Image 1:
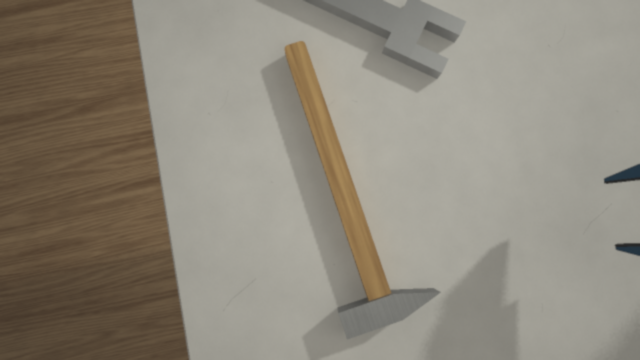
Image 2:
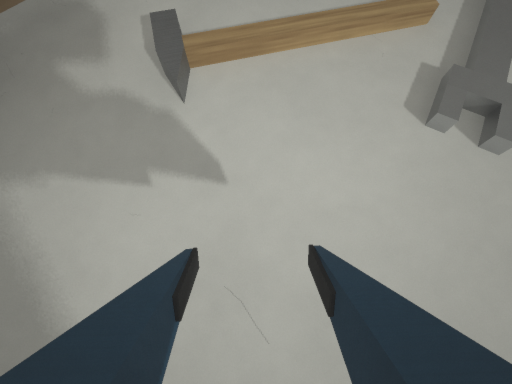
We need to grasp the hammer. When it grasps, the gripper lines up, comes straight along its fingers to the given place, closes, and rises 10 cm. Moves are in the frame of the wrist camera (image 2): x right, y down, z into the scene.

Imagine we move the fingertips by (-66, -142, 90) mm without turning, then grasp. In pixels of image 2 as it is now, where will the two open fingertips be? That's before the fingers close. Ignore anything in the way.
(140, 45) and (199, 44)

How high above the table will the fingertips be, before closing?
22 mm

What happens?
It's held firmly, and lifts cleanly.
